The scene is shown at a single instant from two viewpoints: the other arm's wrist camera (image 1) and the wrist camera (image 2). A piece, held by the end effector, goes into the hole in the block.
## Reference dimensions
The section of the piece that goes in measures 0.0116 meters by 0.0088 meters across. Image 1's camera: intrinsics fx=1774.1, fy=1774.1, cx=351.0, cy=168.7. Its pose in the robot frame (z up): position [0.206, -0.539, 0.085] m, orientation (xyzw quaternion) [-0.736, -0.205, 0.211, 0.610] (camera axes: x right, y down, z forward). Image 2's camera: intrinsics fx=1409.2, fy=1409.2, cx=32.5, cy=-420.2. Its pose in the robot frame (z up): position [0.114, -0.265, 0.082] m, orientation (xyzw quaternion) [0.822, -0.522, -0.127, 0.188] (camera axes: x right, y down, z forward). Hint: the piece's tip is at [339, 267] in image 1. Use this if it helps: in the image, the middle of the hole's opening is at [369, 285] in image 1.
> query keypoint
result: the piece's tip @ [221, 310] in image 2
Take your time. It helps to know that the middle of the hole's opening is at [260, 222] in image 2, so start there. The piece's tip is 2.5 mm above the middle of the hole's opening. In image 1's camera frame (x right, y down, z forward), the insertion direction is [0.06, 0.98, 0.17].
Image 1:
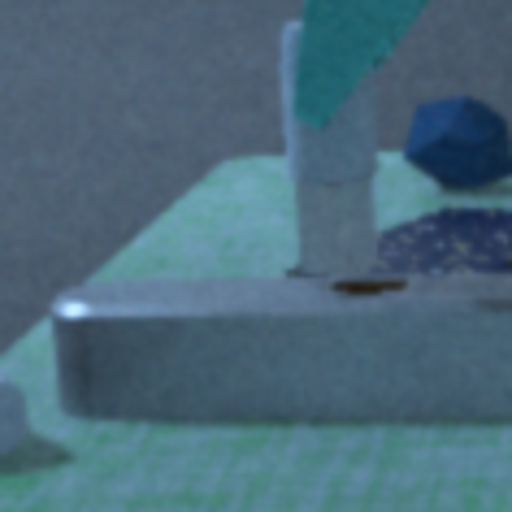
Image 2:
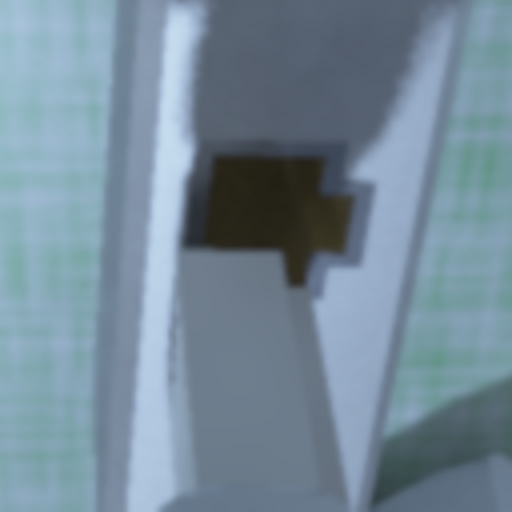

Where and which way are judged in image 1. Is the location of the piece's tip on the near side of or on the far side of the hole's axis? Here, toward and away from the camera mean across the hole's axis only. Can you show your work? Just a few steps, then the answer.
Image 1: tip at [339, 267], hole at [369, 285]
Image 2: tip at [221, 310], hole at [260, 222]
Let g be the gap along the axis, d the offset away from image 1's camera, and s the offset to the right in image 1
s ≈ -4.6 mm
In image 1 it looks 3.2 mm out along the axis: 0.97 g + 0.23 d = 3.2
In image 2 it looks -3.4 mm across the axis (right is positive): -1.0 d + 0.01 s = -3.4
Solving: g = 2.5 mm, d = 3.4 mm
So: Far side
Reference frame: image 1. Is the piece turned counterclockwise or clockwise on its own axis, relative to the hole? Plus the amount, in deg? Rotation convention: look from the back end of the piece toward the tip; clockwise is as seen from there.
Counterclockwise, 1°
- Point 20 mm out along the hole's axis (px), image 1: [362, 162]
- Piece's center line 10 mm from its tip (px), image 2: [239, 466]
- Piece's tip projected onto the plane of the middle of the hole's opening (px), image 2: [216, 275]
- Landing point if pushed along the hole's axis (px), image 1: [340, 282]
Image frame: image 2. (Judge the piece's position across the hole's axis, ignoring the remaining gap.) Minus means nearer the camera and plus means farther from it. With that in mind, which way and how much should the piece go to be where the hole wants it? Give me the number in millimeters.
-4.6 mm
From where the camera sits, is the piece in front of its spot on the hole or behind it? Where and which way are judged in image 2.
behind
